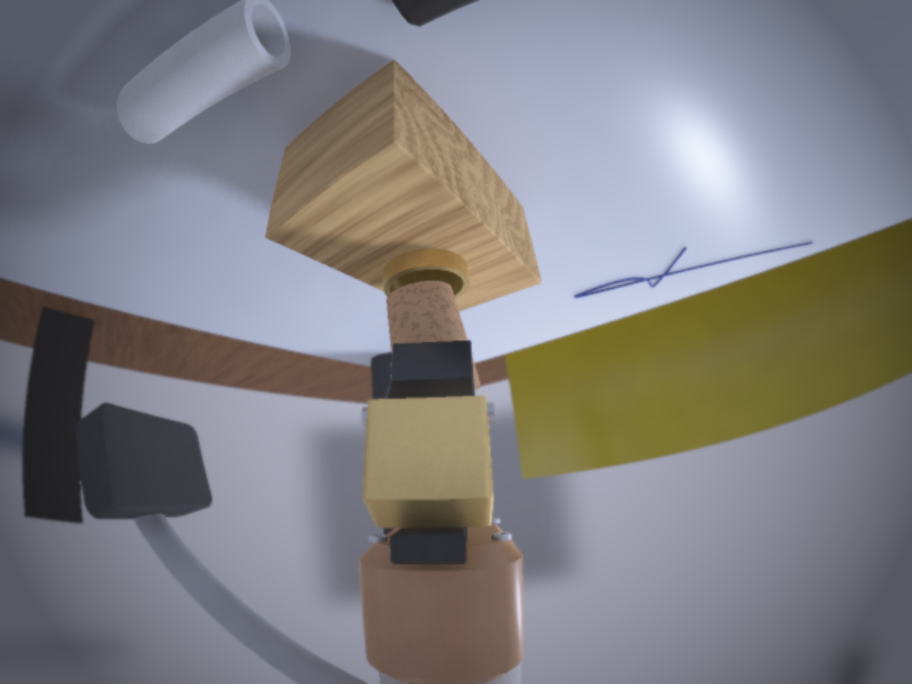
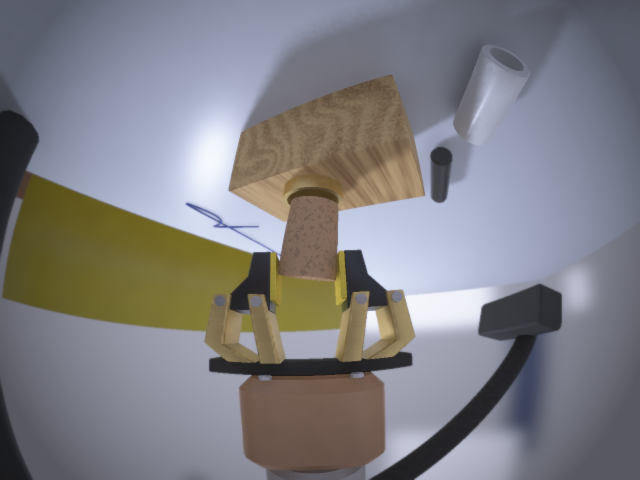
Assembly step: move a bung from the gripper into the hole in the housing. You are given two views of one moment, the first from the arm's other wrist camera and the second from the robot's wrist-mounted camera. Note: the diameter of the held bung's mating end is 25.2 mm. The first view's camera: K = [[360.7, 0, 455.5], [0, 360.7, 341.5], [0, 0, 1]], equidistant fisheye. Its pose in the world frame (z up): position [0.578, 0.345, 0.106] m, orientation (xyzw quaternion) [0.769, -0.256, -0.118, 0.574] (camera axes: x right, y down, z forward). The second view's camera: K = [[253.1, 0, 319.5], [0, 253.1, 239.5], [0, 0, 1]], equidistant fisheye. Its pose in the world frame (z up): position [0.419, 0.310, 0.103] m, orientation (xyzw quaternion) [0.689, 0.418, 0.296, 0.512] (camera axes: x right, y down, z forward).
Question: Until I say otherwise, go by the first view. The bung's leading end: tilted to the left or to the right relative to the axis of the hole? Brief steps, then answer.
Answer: Leading end at (419, 295)
10 mm back along its center line: (424, 323)
If it were straight, that would be at (421, 322)
The difference has a component of 3.2 px to the right
At about 3.01 px/mm, that's 3.2 / 3.01 = 1.1 mm
Its tail end leans asin(1.1 / 10) = 6° that way, so its leading end points to the left
Final answer: left
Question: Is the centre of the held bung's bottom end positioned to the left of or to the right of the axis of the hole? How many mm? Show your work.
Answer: Leading end at (419, 295), hole at (426, 287)
Gap along the axis ≈ 3.1 mm
Pushed straight in, it lands at (418, 287)
Its miss has a component of 8.3 px to the left
Scale that way ≈ 2.89 px/mm
Offset = 8.3 / 2.89 = 2.9 mm
Final answer: 2.9 mm left
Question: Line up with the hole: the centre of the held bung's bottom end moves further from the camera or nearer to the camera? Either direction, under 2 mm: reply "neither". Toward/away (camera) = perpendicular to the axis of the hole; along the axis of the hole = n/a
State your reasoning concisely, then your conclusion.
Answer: The first view: leading end at (419, 295), hole at (426, 287)
The second view: leading end at (314, 204), hole at (313, 201)
Let g be the gap along the axis, d the offset away from the first view's camera, and s the offset to the right in the first view
s ≈ -2.9 mm
In the first view it looks 2.4 mm out along the axis: 0.89 g + 0.46 d + 0.01 s = 2.4
In the second view it looks 0.9 mm across the axis (right is positive): -1.0 d - 0.07 s = 0.9
Solving: g = 3.1 mm, d = -0.7 mm
Final answer: neither
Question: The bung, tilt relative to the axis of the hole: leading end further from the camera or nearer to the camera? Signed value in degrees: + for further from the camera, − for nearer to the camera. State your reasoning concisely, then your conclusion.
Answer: If it were straight, the bung would be seen about 64° from end-on
It's seen about 68° from end-on
Its tail end leans 68 - 64 = 4° further from the camera, so its leading end points nearer to the camera
Final answer: -4
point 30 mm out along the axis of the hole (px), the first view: (434, 371)
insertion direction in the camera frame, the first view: [-0.11, -0.94, 0.31]
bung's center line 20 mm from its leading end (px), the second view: (310, 245)
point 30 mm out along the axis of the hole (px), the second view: (311, 261)
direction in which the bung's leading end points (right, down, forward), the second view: [0.10, -0.97, 0.20]
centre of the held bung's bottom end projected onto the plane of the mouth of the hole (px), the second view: (315, 199)
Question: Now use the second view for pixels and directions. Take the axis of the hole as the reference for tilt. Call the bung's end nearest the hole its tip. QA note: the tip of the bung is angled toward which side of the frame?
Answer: Right
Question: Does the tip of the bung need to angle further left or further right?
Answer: Further left
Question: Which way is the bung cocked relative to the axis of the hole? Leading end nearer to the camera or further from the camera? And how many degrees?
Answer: 6° nearer
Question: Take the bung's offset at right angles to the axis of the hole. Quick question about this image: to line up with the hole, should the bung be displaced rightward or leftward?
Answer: It should be displaced leftward.
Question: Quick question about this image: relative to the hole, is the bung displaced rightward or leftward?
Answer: It's displaced rightward.
